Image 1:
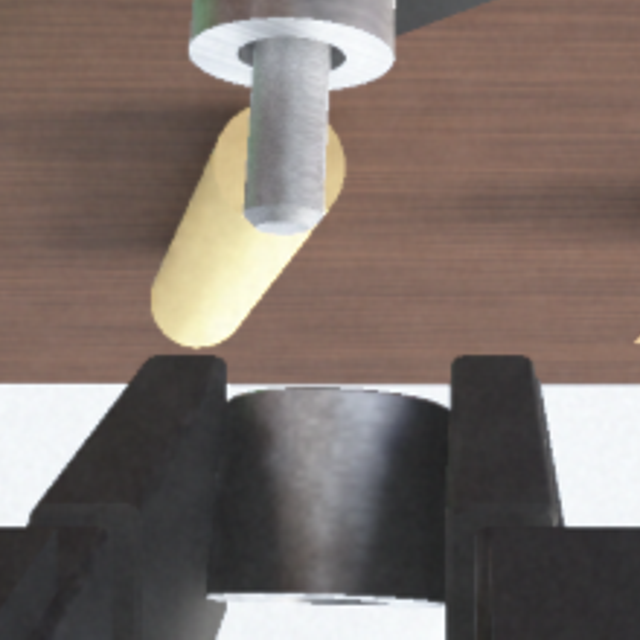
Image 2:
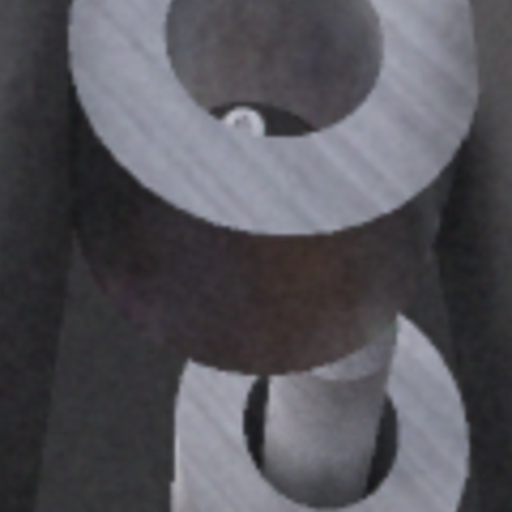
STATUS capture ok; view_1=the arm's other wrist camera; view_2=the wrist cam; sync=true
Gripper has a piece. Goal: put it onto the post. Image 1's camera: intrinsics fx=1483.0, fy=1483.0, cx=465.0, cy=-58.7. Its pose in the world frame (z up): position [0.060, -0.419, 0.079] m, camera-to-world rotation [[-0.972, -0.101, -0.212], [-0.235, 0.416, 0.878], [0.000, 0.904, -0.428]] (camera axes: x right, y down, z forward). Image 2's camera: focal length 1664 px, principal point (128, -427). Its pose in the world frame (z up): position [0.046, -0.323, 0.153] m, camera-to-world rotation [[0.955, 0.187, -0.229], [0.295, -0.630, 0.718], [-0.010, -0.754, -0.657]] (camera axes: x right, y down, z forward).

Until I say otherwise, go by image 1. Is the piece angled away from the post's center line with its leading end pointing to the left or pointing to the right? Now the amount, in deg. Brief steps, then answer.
Leading end at (339, 407)
10 mm back along its center line: (332, 519)
If it were straight, that would be at (335, 519)
The difference has a component of 3.4 px to the left
At about 10.79 px/mm, that's 3.4 / 10.79 = 0.3 mm
Its back end leans asin(0.3 / 10) = 2° that way, so its leading end points to the right
Answer: 2° right
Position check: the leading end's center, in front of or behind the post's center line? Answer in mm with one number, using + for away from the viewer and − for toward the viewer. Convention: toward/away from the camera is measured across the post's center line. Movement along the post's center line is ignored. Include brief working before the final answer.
Image 1: leading end at (339, 407), post at (282, 228)
Image 2: leading end at (252, 190), post at (339, 310)
Let g be the gap along the axis, d the offset away from image 1's camera, and s the offset to the right in image 1
s ≈ 6.4 mm
In image 1 it looks 16.7 mm out along the axis: 0.97 g + 0.25 d - 0.01 s = 16.7
In image 2 it looks 5.4 mm out along the axis: 0.43 g + 0.9 d - 0.07 s = 5.4
Solving: g = 17.8 mm, d = -2.0 mm
Answer: -2.0
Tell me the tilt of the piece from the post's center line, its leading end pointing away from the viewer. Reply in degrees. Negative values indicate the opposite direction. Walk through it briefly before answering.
If it were straight, the piece would be seen about 82° from end-on
It's seen about 81° from end-on
Its back end leans 82 - 81 = 1° toward the viewer, so its leading end points away from the viewer
Answer: 1
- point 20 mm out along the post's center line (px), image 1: (271, 433)
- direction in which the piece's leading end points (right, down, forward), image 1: [0.03, -0.89, 0.45]
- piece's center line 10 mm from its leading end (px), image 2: (264, 104)
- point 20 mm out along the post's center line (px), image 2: (363, 154)
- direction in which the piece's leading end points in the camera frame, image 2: [-0.02, 0.73, 0.68]
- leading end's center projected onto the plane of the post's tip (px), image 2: (242, 325)
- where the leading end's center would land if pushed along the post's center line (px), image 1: (345, 225)
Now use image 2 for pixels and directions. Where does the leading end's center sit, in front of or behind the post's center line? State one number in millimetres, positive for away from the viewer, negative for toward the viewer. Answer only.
-2.2
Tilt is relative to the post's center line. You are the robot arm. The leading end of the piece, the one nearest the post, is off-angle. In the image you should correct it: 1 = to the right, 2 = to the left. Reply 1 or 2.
1
